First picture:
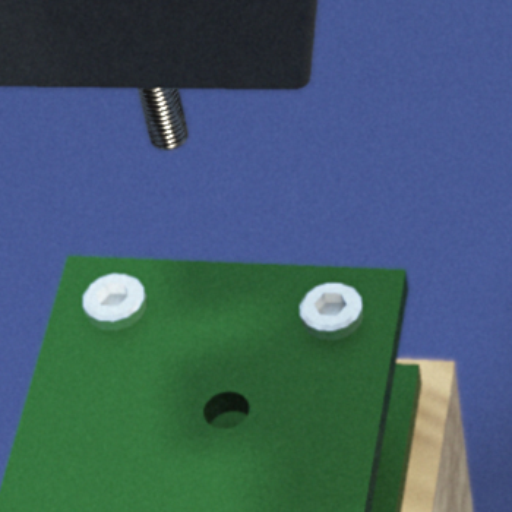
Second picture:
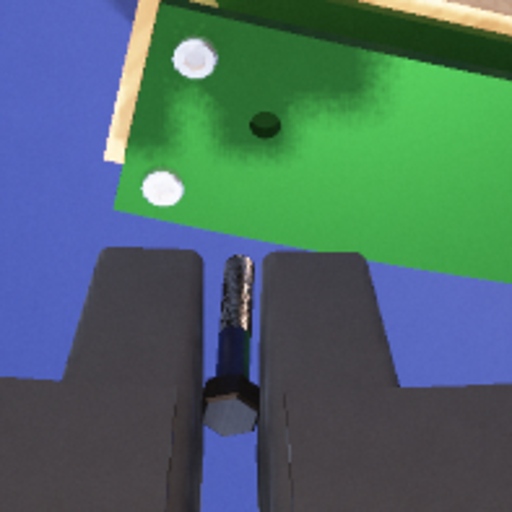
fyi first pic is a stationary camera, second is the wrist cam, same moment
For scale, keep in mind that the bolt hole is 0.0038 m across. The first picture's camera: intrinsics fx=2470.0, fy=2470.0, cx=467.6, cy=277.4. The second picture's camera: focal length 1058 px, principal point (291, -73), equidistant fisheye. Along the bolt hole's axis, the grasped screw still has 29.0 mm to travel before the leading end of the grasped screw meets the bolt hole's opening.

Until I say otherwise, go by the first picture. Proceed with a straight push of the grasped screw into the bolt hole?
No. Shift the grasped screw 0.6 mm left and 2.9 mm toward the camera. Then push it straight in.
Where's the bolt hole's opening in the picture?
(226, 410)
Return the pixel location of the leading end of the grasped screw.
(169, 137)
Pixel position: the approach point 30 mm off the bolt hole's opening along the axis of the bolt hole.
(165, 157)
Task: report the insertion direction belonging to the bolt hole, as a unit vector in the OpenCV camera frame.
[0.07, 0.65, 0.76]
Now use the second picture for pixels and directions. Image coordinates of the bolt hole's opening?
(265, 125)
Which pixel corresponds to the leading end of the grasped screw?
(239, 265)
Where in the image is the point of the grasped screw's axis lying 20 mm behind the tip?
(230, 406)
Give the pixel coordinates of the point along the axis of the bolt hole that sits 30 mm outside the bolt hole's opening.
(270, 274)
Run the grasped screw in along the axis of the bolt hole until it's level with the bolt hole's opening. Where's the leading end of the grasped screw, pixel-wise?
(240, 123)
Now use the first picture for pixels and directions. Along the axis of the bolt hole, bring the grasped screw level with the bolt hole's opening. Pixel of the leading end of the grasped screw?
(227, 381)
